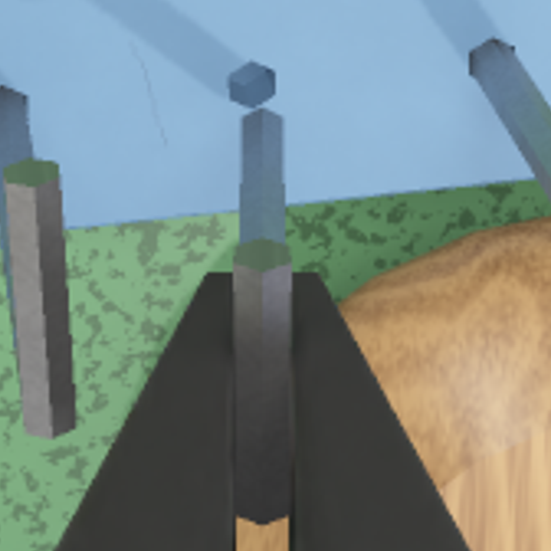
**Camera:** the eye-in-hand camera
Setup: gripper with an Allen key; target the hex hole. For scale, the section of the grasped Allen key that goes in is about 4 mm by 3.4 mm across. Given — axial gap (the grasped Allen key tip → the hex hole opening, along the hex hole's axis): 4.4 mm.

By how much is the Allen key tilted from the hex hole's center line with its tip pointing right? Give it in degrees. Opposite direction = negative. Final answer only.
+9.8

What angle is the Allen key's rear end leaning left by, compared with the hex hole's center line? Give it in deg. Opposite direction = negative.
+9.8

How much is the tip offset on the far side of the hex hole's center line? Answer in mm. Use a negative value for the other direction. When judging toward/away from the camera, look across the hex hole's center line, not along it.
+1.6

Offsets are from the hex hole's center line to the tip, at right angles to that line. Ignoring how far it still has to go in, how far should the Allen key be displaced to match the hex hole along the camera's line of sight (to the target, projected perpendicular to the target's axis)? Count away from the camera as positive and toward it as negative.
-1.6 mm

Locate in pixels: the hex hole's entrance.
[252, 85]

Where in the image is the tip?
[262, 126]

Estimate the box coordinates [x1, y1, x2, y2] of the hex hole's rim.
[228, 61, 275, 108]

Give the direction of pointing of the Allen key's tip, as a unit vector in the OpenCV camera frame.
[0.00, -0.41, 0.91]

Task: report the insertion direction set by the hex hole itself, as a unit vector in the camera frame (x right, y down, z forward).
[-0.17, -0.38, 0.91]

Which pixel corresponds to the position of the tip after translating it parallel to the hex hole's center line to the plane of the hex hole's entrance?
[253, 103]

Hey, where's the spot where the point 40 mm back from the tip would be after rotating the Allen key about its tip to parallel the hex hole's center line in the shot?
[367, 396]
